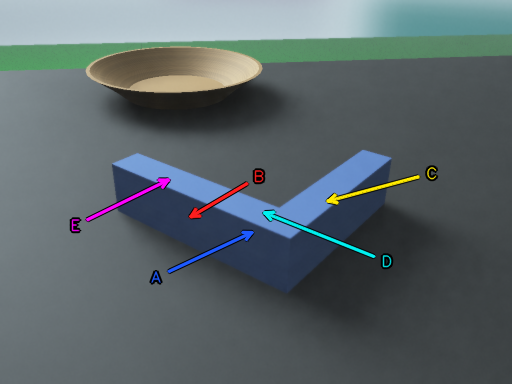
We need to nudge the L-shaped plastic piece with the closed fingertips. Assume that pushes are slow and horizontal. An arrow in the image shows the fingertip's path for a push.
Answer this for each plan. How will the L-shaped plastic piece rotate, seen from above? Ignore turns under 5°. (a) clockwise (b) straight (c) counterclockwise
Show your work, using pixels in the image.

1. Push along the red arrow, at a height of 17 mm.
Center of mass: [262, 210]
Path: [246, 183] to [190, 216]
Looking along the push, its line passes 19 mm right of the center of mass.
Pushing on the right turns it counterclockwise.
Answer: c
